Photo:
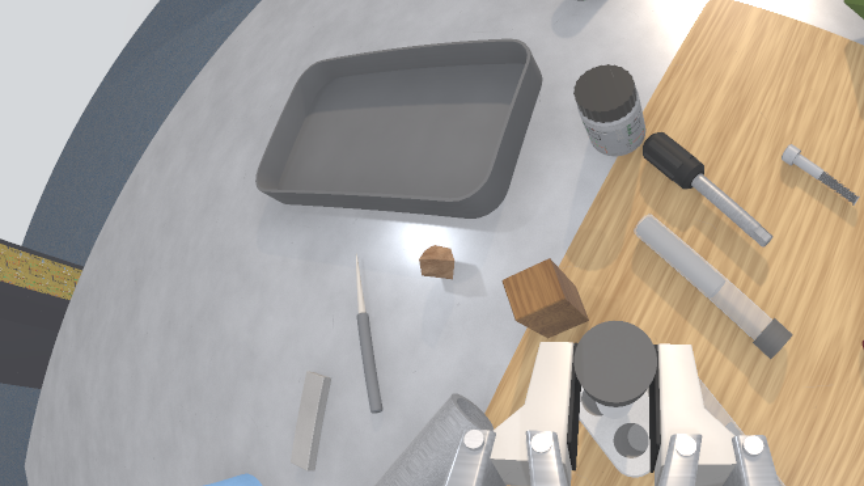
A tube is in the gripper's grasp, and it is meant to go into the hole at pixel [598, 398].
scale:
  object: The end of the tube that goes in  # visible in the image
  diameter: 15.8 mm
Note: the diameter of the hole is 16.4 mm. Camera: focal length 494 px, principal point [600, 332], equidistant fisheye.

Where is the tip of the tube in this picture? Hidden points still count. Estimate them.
[614, 401]

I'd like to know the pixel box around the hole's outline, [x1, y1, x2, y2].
[581, 380, 615, 416]

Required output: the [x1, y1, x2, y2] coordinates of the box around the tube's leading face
[598, 386, 630, 417]

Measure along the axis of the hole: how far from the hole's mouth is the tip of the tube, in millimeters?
Hard to tell when looking along the axis: probably 0 to 13 mm. A look from the side would settle it.

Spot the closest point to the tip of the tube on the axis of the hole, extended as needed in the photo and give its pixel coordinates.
[595, 397]

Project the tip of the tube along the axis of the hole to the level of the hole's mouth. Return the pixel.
[616, 402]

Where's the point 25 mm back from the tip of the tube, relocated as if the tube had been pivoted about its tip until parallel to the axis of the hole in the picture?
[604, 399]

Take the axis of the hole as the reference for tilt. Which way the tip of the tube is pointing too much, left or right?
It points too much to the left.

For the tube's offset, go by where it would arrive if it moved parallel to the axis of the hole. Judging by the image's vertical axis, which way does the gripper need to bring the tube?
Up

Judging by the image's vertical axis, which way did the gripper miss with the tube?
Down

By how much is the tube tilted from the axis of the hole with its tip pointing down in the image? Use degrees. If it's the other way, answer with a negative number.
2.9

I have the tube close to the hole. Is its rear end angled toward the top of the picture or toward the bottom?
Top

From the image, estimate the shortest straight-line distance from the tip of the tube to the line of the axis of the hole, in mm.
8.8 mm
